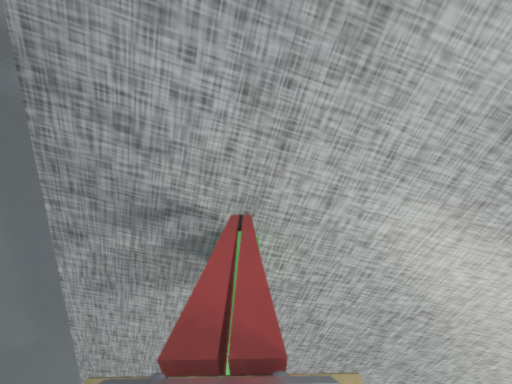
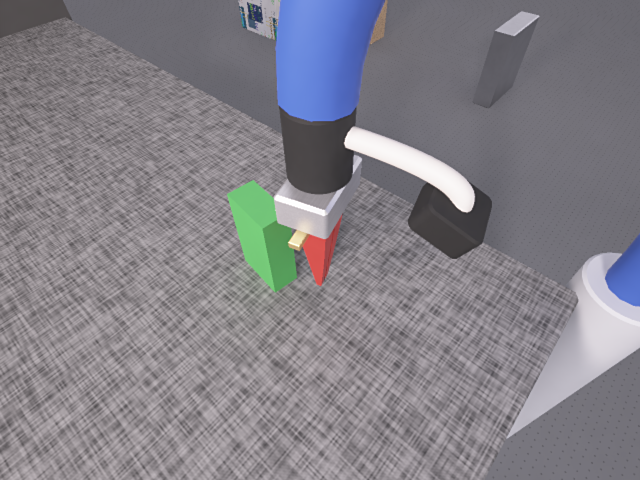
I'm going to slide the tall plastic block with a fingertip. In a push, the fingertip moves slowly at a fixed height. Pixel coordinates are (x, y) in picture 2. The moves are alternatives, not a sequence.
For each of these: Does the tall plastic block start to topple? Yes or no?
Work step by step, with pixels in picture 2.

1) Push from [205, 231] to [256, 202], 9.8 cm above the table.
Center of mass: [264, 239]
The push is 9.8 cm up, and the edge of the base is 1.5 cm past the center of mass.
Tipping takes table friction over about 0.2, and most tables have more.
Answer: Yes

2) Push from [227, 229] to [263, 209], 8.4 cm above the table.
Center of mass: [264, 239]
The push is 8.4 cm up, and the edge of the base is 1.6 cm past the center of mass.
Tipping takes table friction over about 0.2, and most tables have more.
Answer: Yes
